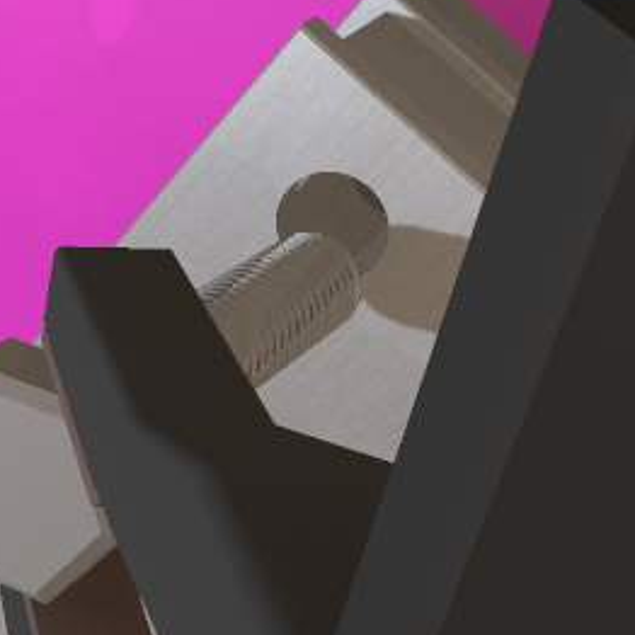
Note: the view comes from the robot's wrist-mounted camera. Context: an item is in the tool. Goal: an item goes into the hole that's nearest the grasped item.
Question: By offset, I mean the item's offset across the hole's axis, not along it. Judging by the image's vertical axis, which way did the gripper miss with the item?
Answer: Down
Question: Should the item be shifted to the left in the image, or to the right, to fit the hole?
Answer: It should be shifted to the left.
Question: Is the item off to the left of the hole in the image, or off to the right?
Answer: It's off to the right.
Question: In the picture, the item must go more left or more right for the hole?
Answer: More left
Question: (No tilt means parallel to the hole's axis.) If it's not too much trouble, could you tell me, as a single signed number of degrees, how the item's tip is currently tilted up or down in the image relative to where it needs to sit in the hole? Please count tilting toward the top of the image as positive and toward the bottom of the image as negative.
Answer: -6°
